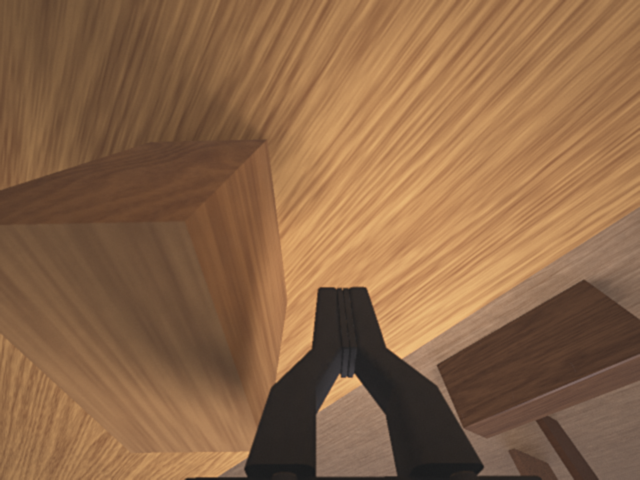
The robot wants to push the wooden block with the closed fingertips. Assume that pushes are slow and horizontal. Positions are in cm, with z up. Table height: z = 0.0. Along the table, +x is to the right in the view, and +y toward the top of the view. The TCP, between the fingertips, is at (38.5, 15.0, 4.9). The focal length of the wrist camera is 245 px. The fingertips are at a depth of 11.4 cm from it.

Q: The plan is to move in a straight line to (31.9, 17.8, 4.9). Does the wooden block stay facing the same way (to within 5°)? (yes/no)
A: no

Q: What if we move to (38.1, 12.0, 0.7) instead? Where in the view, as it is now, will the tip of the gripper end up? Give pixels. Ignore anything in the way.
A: (328, 287)

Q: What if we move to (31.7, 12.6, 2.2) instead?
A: (226, 297)
